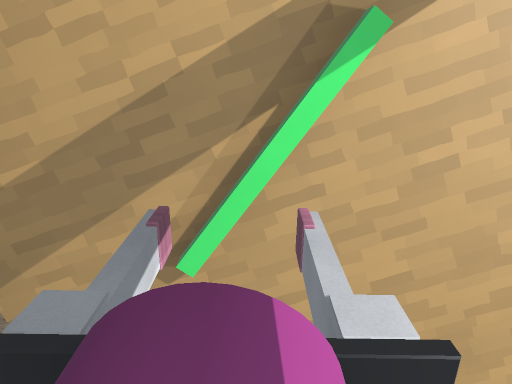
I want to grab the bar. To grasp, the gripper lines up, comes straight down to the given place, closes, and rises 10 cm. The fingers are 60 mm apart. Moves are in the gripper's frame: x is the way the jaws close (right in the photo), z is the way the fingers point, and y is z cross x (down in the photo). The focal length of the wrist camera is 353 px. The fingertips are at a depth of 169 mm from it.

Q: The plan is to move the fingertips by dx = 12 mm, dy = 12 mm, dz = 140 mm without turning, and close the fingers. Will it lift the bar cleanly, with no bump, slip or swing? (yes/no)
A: yes

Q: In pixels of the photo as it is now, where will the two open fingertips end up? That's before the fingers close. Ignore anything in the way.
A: (223, 172) and (292, 173)

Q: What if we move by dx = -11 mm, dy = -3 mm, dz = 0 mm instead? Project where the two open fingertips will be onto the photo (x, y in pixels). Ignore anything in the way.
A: (147, 222) and (273, 224)

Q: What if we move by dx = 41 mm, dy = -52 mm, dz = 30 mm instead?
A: (258, 112) and (376, 114)

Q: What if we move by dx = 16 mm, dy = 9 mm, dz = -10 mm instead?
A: (201, 255) and (332, 257)

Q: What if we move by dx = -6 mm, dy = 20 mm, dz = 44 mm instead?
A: (180, 227) and (278, 229)

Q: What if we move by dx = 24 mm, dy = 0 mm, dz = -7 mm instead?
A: (219, 234) and (349, 236)

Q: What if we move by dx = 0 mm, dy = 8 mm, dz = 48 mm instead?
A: (189, 206) and (287, 208)

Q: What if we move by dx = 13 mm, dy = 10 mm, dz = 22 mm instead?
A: (205, 228) and (314, 230)

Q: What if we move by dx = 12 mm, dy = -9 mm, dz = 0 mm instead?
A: (195, 211) and (323, 213)
